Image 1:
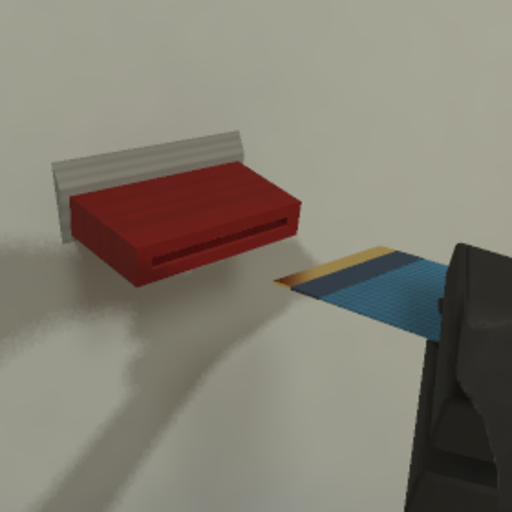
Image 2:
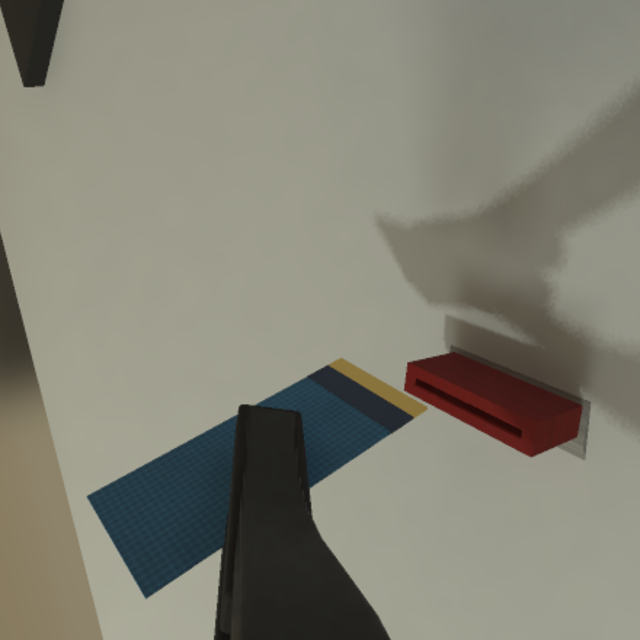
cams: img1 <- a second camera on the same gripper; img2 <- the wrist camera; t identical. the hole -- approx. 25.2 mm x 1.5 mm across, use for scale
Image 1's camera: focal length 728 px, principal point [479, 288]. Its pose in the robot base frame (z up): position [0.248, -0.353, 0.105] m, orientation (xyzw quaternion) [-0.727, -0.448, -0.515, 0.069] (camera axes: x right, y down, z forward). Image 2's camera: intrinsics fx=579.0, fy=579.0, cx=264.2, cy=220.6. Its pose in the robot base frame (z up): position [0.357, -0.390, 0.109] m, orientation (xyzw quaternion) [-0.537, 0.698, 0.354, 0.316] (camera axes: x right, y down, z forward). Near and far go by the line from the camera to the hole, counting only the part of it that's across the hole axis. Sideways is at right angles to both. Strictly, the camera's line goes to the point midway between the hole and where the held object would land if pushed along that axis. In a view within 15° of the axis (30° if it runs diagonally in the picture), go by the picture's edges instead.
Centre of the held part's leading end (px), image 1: [330, 263]
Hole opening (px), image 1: [226, 241]
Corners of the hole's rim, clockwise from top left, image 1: [153, 259], [288, 218], [287, 225], [153, 267]
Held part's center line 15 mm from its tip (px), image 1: [399, 285]
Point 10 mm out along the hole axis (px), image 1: [268, 271]
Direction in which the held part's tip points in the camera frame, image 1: [-0.82, -0.25, 0.52]
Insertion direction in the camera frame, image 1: [-0.78, -0.49, 0.39]
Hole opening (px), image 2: [463, 405]
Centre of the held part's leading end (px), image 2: [381, 381]
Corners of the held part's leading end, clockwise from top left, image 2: [342, 358], [425, 405], [425, 408], [342, 360]
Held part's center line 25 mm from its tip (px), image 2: [286, 438]
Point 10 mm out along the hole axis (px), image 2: [430, 415]
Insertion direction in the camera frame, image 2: [0.82, -0.01, 0.58]
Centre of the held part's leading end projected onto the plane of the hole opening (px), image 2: [416, 372]
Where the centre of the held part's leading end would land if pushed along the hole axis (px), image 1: [285, 232]

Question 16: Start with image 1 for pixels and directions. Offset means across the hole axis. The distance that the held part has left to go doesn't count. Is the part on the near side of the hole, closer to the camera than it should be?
No

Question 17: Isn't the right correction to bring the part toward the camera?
Yes

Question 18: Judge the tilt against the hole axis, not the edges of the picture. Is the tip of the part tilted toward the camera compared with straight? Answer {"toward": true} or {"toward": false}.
{"toward": false}

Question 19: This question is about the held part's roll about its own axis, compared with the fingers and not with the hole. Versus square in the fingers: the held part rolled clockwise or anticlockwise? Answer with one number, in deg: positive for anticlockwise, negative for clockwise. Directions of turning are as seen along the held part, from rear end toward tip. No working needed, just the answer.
5

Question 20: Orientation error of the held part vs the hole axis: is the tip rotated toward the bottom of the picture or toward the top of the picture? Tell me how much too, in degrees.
Down, 12°

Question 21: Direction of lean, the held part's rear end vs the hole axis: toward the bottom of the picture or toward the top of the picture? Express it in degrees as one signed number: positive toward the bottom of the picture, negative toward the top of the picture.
-12

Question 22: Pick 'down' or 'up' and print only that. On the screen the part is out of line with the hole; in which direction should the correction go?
down

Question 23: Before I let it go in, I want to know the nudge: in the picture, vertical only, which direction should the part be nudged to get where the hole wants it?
Down

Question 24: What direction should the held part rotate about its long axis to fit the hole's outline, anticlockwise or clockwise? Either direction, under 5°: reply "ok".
ok

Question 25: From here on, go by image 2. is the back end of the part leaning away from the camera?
yes
